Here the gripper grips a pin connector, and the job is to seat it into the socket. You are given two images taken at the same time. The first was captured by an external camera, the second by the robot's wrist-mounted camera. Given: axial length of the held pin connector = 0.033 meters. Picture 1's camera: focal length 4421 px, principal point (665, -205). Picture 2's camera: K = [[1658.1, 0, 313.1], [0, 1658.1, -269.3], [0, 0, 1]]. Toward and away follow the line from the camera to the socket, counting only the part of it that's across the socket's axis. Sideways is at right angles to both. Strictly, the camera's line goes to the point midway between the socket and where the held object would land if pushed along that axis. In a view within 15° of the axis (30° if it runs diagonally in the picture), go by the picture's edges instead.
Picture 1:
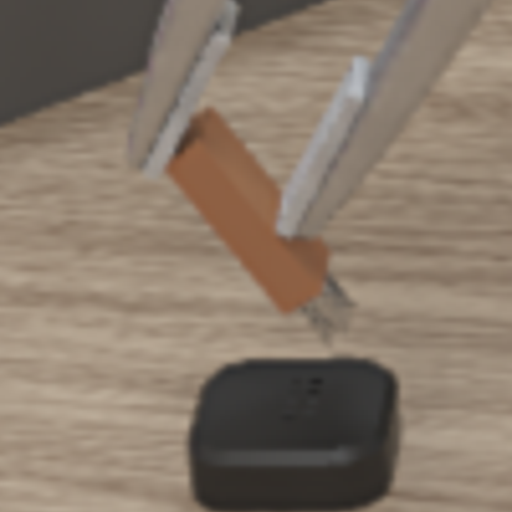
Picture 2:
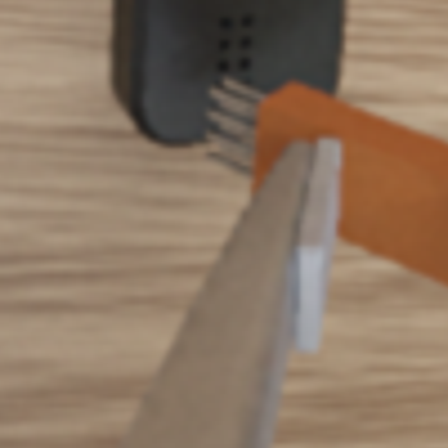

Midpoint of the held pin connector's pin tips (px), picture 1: (341, 325)
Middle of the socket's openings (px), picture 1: (302, 397)
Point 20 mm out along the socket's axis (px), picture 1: (289, 261)
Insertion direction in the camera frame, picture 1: [0.05, 0.91, 0.40]
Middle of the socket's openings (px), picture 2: (235, 55)
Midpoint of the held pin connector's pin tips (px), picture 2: (216, 118)
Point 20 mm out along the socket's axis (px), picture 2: (307, 133)
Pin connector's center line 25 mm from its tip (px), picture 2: (421, 202)
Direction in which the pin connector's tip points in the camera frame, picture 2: [-0.83, -0.21, 0.51]
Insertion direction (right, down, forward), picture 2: [-0.40, -0.22, 0.89]
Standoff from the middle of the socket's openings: 8.9 mm
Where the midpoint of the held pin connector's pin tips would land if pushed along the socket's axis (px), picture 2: (188, 83)
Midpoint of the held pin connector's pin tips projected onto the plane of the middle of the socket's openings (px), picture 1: (346, 385)
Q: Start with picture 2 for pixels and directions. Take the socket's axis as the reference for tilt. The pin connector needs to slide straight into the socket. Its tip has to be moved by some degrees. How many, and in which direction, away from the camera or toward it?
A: 25 degrees, away from the camera.
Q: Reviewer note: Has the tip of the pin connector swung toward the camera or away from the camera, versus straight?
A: The tip has swung 25° toward the camera.
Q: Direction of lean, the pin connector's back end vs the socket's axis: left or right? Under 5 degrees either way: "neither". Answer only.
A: Right
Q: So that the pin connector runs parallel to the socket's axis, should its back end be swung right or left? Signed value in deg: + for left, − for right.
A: 23
